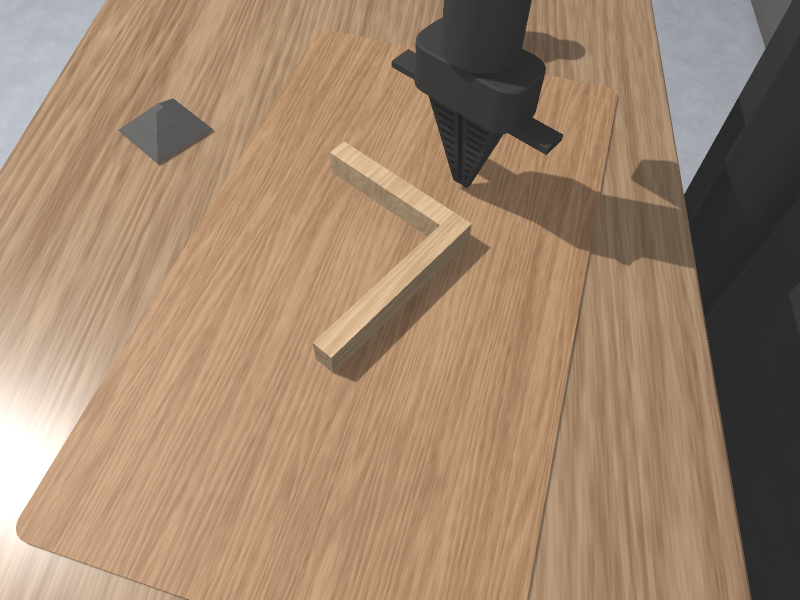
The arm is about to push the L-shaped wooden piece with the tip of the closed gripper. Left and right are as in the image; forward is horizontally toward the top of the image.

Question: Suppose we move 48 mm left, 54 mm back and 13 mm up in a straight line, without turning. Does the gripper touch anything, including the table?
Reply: Yes
